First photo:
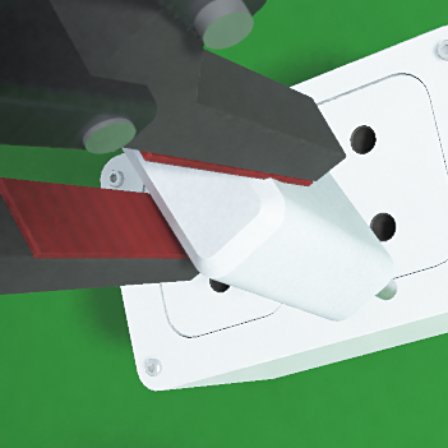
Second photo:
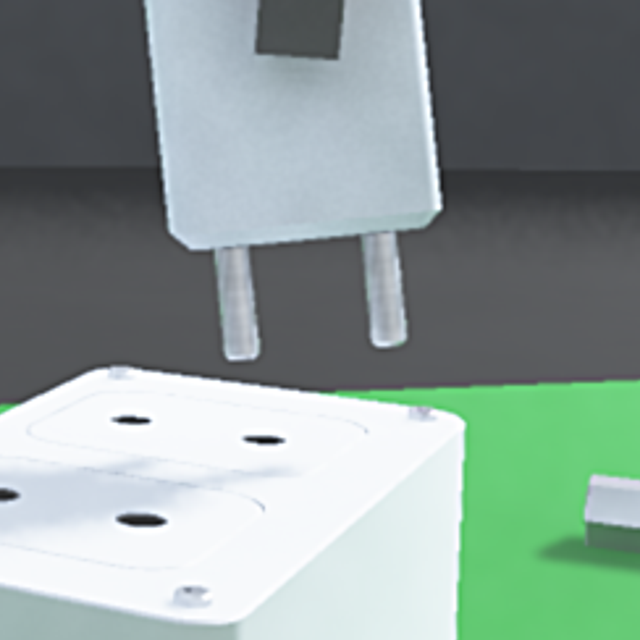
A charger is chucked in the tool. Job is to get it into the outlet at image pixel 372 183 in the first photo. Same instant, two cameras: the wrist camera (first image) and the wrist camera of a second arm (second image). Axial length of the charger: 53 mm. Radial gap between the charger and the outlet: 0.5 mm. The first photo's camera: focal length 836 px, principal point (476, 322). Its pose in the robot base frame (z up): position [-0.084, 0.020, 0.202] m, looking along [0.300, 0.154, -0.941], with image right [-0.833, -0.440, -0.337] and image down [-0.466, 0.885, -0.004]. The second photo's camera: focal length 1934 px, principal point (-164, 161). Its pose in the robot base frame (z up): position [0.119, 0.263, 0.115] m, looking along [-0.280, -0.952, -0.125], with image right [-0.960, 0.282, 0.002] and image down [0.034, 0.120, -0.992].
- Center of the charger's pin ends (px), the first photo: (361, 252)
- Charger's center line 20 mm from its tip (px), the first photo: (308, 223)
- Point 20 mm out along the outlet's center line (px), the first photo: (324, 165)
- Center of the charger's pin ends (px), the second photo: (315, 350)
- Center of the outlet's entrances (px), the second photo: (196, 429)
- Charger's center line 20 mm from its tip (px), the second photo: (299, 199)
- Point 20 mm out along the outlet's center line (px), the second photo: (199, 285)
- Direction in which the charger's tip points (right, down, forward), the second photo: [0.11, 0.99, 0.00]
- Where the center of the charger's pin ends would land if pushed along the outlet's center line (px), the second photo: (312, 446)
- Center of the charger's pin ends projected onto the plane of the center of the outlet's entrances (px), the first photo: (390, 257)
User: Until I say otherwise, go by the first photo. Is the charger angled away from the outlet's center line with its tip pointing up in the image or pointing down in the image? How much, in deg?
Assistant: Down, 9 degrees
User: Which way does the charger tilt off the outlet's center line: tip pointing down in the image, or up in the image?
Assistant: Down
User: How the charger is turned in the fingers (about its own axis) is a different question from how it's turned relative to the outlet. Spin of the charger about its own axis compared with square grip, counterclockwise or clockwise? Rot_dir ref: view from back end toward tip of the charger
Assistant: Counterclockwise
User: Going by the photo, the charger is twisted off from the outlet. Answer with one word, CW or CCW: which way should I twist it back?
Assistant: CW
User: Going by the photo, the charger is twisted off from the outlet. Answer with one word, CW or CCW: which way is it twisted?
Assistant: CCW
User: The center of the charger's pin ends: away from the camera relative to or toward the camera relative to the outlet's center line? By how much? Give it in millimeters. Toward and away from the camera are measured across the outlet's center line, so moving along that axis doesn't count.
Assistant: Toward, 8.2 mm
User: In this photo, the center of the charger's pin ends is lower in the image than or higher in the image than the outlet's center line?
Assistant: Lower
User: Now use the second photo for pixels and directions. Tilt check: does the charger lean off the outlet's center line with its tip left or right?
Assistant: Right
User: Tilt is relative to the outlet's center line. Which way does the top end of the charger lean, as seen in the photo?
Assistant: Left
